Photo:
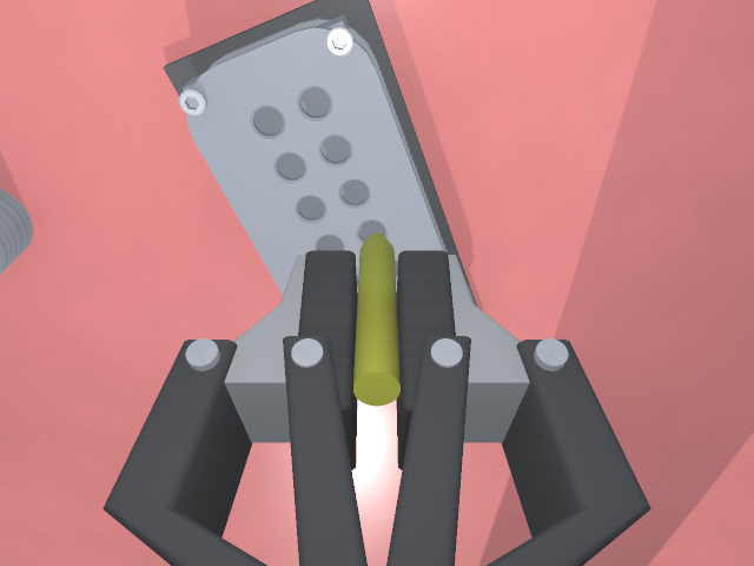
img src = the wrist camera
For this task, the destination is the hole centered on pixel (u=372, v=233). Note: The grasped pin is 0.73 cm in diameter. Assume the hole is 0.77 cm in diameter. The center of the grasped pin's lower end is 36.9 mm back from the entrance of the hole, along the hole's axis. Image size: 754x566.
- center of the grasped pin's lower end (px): (377, 242)
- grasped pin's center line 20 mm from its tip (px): (377, 296)
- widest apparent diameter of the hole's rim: 27 px
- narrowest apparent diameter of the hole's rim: 24 px
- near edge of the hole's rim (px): (372, 221)
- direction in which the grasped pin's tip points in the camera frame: [0.00, -0.57, 0.82]
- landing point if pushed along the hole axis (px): (377, 174)
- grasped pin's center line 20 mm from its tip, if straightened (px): (377, 295)
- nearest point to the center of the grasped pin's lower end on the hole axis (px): (371, 309)

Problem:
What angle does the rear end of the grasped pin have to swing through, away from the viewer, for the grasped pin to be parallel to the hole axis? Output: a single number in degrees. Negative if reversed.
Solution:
-1

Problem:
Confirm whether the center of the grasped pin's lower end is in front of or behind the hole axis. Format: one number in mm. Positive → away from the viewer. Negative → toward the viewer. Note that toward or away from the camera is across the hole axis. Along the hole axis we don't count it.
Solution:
-18.1

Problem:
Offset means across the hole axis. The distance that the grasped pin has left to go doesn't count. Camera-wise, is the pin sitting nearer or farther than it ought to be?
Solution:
nearer
